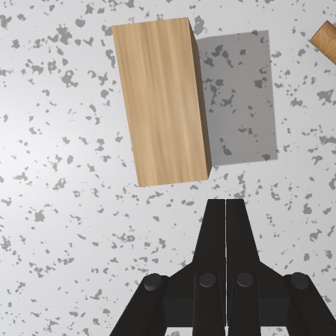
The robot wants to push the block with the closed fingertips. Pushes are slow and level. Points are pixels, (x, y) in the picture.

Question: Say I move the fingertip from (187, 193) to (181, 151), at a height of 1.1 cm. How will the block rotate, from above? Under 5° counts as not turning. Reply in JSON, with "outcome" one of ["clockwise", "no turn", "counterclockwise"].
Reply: {"outcome": "no turn"}

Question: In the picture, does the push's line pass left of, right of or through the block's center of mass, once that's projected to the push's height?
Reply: Through it

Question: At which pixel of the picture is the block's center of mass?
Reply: (171, 109)
